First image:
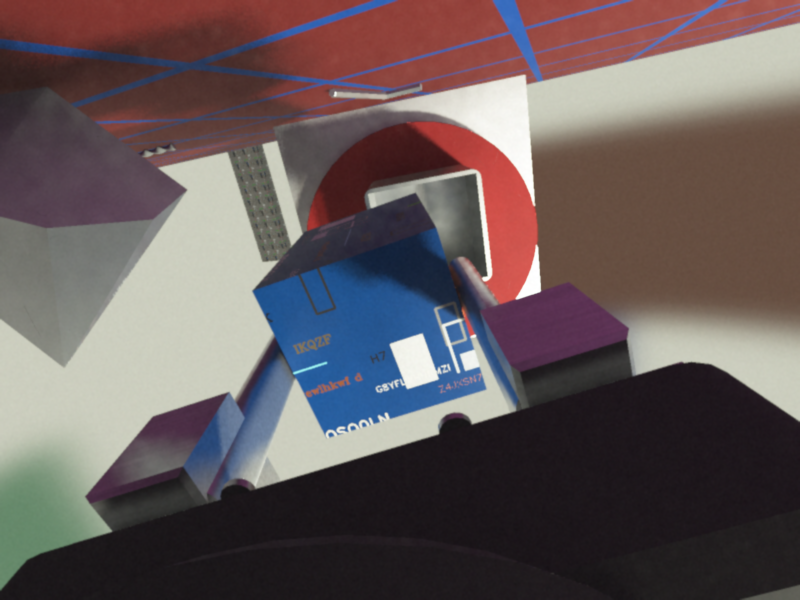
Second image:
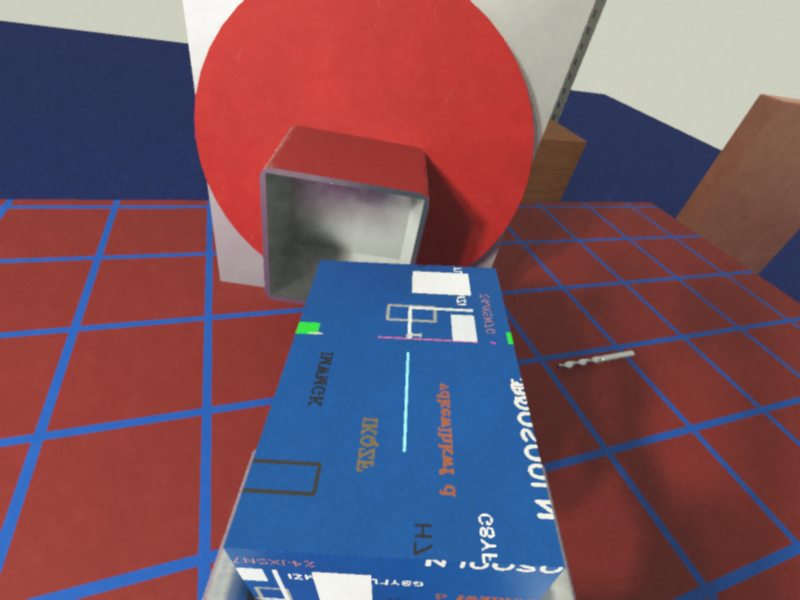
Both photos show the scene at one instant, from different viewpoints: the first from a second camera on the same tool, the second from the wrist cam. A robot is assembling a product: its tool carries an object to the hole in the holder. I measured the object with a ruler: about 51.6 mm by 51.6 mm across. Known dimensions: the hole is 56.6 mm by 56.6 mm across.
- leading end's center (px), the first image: [379, 266]
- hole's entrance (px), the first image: [430, 236]
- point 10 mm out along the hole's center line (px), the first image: [431, 241]
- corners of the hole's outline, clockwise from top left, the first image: [367, 193], [476, 172], [488, 276], [388, 294]
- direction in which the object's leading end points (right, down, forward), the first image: [-0.03, -0.36, 0.93]
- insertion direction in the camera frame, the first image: [-0.01, -0.36, 0.93]
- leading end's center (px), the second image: [404, 327]
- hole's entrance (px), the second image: [340, 252]
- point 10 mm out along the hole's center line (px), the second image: [336, 266]
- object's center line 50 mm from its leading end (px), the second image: [397, 470]
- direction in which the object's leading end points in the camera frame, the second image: [0.04, -0.64, 0.77]
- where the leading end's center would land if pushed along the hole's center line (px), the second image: [405, 261]
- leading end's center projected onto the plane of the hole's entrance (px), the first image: [382, 246]
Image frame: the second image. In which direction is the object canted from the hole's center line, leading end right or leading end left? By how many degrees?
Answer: right, 1.5°
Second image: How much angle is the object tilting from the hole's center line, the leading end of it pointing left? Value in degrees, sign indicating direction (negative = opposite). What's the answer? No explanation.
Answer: -1.5
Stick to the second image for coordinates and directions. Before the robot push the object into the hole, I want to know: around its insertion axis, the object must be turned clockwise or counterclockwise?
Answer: Clockwise
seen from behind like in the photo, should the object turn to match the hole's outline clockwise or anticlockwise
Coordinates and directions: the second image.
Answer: clockwise
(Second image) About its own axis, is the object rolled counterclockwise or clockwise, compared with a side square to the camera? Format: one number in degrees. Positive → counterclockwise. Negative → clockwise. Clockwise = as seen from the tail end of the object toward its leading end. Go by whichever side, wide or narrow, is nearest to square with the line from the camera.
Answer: 0.0
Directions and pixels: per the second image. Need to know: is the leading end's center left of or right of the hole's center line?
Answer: right
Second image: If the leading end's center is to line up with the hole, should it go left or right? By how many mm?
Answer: left, 26.4 mm
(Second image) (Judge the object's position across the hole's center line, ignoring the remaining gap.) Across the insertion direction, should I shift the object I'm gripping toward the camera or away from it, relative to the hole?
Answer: I should shift it toward the camera.
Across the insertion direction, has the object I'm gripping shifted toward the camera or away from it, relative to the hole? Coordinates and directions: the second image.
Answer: It has shifted away from the camera.
